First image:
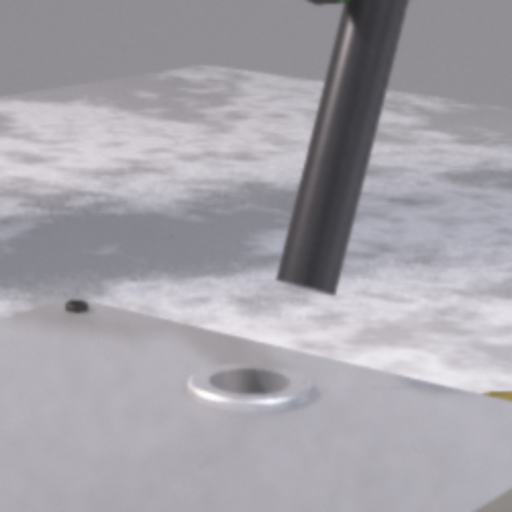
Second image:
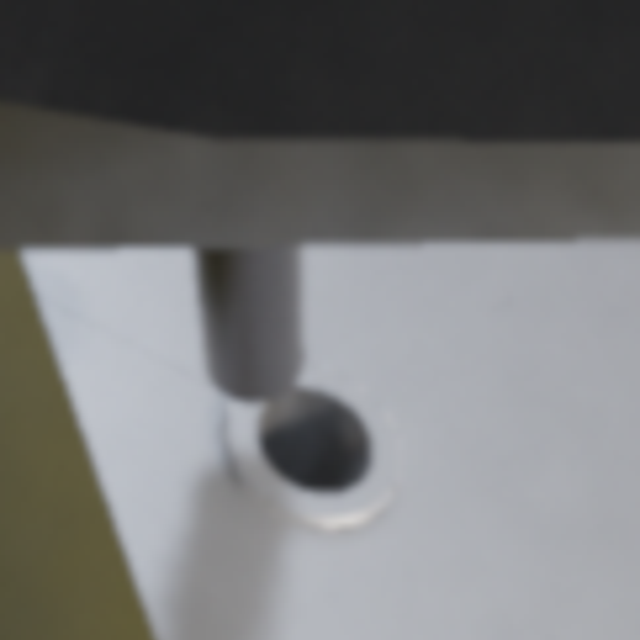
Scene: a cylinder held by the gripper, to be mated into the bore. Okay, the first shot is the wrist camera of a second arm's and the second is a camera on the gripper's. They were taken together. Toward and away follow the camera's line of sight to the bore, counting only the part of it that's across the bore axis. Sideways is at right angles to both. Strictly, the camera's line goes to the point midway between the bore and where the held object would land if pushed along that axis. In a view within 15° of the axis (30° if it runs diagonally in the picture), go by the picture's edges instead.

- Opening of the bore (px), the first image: (249, 381)
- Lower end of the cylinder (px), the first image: (305, 288)
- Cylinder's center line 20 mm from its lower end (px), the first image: (338, 157)
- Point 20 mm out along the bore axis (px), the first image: (252, 248)
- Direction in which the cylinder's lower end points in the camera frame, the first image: [-0.25, 0.97, 0.07]
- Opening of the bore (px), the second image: (315, 440)
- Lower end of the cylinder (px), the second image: (254, 358)
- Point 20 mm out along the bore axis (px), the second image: (391, 325)
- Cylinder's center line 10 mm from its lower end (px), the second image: (250, 303)
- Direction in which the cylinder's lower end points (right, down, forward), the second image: [0.04, 0.47, 0.88]
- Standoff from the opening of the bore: 12.7 mm
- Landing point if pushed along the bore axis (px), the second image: (211, 430)
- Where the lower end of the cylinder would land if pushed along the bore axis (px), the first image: (303, 369)
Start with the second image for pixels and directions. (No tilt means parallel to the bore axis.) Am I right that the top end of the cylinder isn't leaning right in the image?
Yes
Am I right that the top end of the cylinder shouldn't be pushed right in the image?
No
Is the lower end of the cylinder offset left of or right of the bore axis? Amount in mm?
8.9 mm left
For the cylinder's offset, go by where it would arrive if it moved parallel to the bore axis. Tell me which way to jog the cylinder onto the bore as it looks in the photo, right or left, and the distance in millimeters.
Right, 8.9 millimeters
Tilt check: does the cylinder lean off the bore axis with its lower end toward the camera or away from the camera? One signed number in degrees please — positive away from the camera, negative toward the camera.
15
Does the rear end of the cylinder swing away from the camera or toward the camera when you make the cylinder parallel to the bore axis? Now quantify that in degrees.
15 deg away
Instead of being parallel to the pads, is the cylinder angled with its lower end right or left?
Right
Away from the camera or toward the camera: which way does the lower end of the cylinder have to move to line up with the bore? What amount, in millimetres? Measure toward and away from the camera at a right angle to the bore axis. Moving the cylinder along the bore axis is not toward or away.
5.6 mm away
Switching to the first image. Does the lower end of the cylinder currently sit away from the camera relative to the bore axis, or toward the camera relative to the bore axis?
Away
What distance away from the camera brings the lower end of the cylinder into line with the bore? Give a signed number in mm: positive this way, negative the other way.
-6.8
